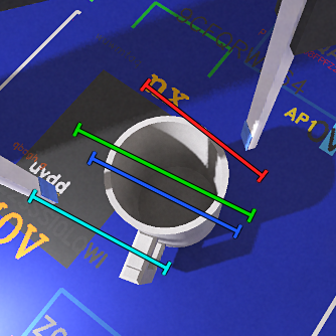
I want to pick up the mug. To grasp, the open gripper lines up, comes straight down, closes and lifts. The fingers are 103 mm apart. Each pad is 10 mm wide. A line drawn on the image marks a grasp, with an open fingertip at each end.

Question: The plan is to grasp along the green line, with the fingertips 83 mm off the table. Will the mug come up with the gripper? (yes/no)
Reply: no
